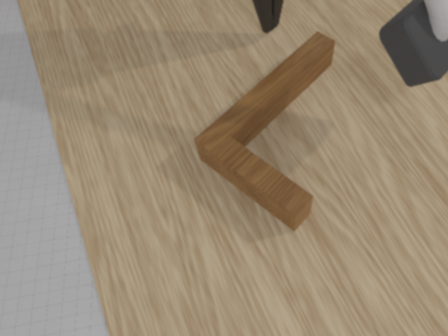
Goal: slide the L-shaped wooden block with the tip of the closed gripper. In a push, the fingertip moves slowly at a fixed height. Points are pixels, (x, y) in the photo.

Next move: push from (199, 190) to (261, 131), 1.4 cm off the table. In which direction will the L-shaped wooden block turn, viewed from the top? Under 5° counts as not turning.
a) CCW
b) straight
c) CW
b
